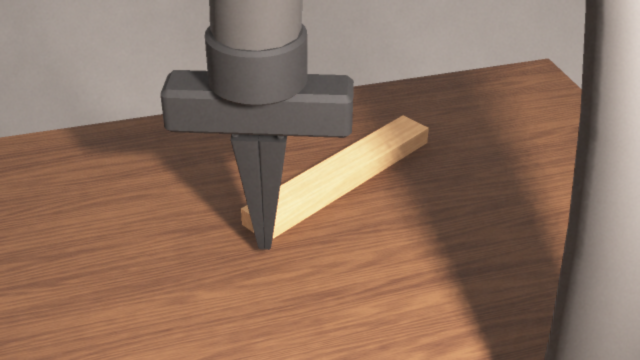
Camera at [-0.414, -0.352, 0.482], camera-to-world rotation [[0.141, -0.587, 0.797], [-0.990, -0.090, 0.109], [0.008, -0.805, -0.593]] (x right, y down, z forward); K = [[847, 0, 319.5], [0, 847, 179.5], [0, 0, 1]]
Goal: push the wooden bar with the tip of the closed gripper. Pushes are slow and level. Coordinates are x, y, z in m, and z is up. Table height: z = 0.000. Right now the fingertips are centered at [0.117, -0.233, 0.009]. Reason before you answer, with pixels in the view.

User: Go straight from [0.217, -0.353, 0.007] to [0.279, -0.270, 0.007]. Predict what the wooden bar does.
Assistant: Center of mass: [340, 173]
Path: [413, 193] to [333, 148]
Looking along the push, its line passes 0.028 m right of the center of mass.
Pushing on the right turns it counterclockwise.
Answer: It slides, and turns counterclockwise by about 30° (seen from above).
